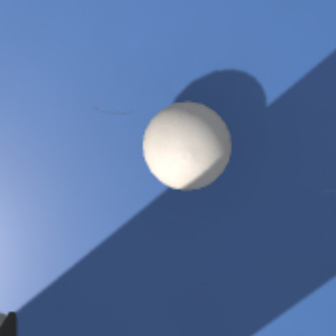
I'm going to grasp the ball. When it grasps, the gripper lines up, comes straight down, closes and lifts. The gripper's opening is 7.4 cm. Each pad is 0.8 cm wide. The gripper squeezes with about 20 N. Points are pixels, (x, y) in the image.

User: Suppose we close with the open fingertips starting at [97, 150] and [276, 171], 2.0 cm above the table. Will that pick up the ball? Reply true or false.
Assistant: true
